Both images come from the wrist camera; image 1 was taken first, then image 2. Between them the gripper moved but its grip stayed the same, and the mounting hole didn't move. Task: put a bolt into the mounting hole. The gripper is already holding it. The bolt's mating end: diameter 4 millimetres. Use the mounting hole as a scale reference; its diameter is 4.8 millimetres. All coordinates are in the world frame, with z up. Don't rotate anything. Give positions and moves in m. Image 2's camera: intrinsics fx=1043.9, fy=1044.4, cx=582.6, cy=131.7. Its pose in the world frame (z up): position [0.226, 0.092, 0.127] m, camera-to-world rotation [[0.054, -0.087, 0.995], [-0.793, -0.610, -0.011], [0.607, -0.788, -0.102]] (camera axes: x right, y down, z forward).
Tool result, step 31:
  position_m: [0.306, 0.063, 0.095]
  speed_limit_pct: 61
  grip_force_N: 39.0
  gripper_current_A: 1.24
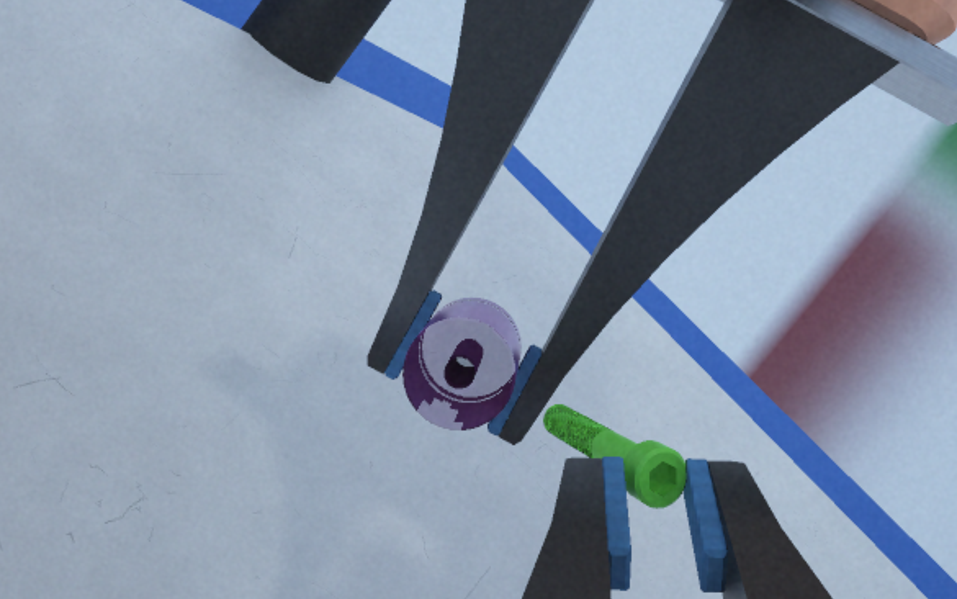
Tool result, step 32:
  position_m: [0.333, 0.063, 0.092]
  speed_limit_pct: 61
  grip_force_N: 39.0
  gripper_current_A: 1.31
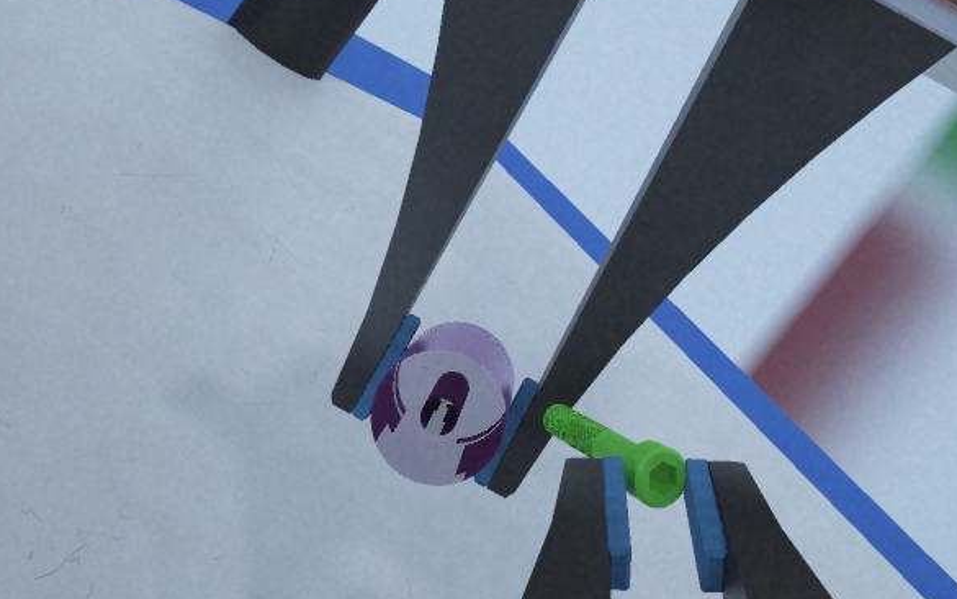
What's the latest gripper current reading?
1.31 A
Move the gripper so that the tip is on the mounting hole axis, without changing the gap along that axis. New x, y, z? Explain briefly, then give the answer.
Now at [0.333, 0.063, 0.092]
Move by [-0.001, 0.012, -0.009]
x: 0.333 - 0.001 = 0.332
y: 0.063 + 0.012 = 0.075
z: 0.092 - 0.009 = 0.083
Answer: [0.332, 0.075, 0.083]
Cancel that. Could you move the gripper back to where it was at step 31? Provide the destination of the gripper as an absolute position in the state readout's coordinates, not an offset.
[0.306, 0.063, 0.095]
